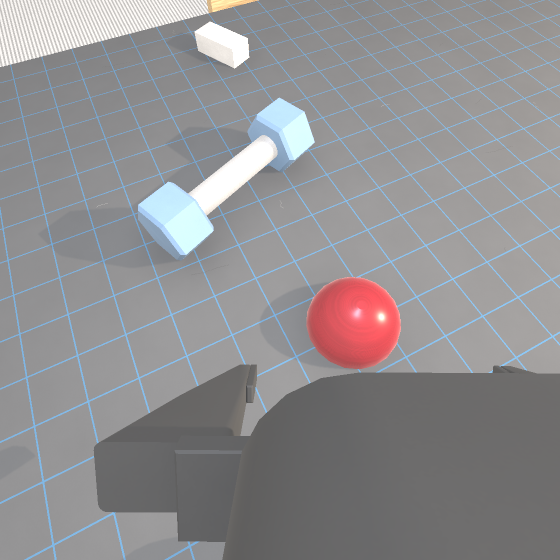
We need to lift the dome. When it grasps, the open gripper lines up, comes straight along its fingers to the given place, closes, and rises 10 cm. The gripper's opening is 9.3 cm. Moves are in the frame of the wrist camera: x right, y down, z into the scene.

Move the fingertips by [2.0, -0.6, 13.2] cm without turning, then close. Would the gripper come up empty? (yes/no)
no
